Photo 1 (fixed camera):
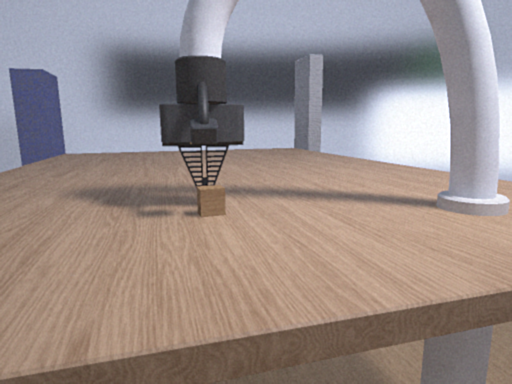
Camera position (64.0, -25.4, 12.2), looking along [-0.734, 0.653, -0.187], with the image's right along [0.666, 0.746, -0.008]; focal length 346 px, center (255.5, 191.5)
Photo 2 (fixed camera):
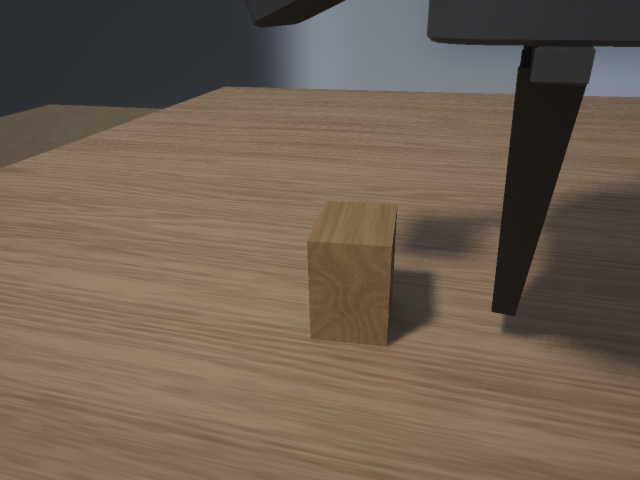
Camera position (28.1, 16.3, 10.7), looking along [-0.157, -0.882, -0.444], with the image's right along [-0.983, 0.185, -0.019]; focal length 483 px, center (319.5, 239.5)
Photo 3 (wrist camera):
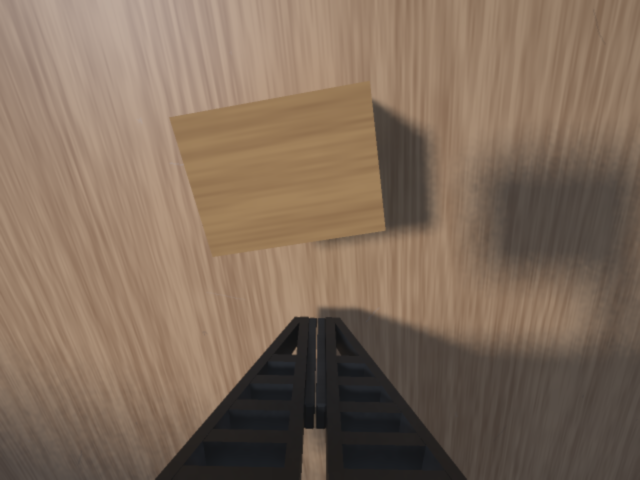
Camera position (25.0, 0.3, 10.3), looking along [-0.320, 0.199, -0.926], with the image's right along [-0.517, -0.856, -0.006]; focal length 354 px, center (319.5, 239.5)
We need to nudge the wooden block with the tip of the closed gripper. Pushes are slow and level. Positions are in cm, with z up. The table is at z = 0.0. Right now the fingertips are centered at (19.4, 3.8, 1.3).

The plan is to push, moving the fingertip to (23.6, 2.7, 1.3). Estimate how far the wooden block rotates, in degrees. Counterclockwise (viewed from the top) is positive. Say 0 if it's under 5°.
-11

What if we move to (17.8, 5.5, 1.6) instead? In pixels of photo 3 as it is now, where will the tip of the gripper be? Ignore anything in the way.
(297, 391)
